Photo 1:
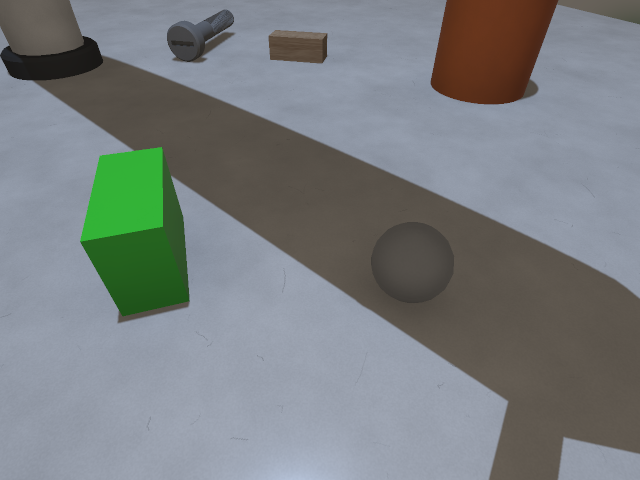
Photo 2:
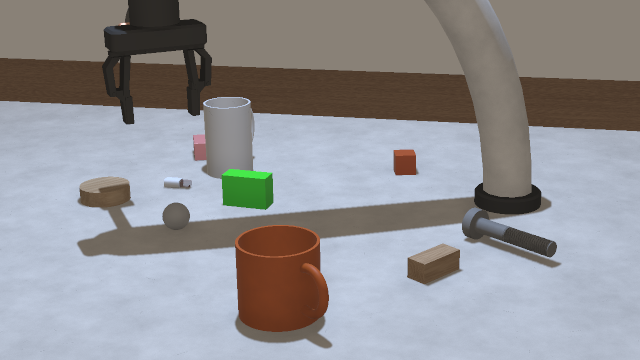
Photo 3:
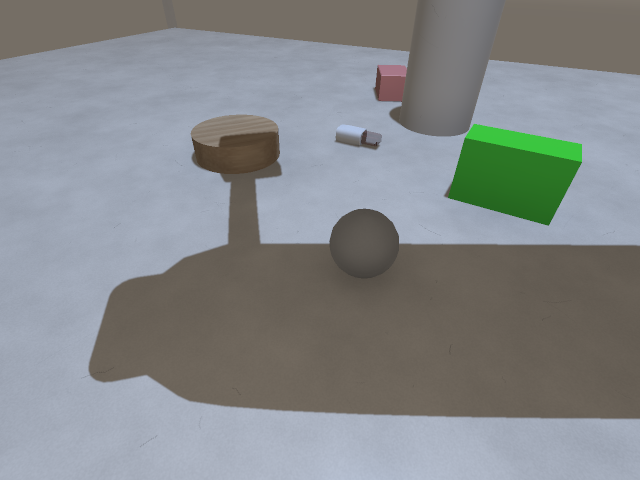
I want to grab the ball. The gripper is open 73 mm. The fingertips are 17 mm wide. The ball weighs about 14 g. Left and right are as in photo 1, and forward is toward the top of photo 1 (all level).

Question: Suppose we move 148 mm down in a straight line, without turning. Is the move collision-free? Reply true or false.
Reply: true
